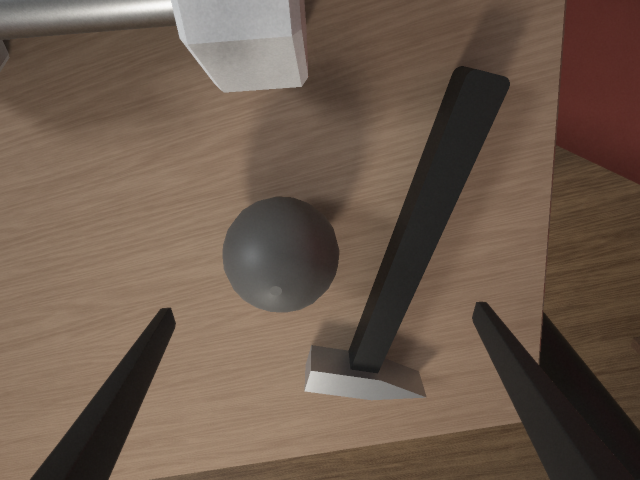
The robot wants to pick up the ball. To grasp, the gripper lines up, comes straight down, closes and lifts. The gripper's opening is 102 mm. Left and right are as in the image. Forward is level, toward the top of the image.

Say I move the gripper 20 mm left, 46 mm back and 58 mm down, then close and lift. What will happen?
It slips out as the fingers close.

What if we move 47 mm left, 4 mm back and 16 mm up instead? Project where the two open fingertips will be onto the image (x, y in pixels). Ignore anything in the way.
(5, 361) and (337, 355)

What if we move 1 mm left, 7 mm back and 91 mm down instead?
(230, 213) and (407, 210)
